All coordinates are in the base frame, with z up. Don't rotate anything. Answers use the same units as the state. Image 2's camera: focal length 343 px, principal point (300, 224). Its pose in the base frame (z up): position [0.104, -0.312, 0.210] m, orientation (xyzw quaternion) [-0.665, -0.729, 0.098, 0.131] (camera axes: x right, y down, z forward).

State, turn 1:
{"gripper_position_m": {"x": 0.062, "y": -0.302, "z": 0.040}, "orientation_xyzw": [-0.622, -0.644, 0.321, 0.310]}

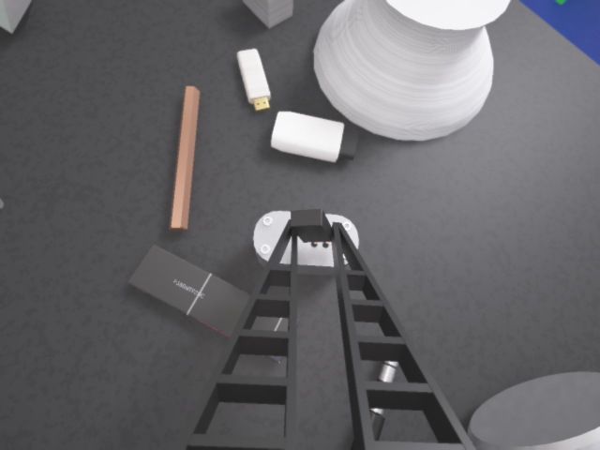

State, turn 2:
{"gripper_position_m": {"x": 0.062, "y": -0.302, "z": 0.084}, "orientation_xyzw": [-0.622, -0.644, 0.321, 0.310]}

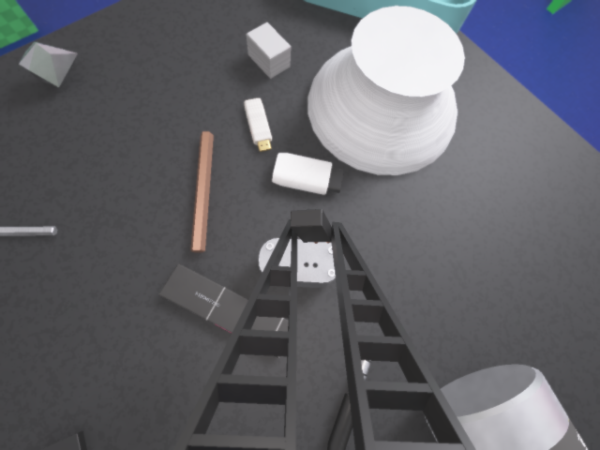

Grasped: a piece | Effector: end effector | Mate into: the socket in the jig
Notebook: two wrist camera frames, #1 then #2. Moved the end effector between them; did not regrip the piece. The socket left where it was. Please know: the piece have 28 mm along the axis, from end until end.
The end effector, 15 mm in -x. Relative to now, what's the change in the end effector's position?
{"x": -0.015, "y": 0.000, "z": 0.000}
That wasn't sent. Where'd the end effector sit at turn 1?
{"x": 0.062, "y": -0.302, "z": 0.040}
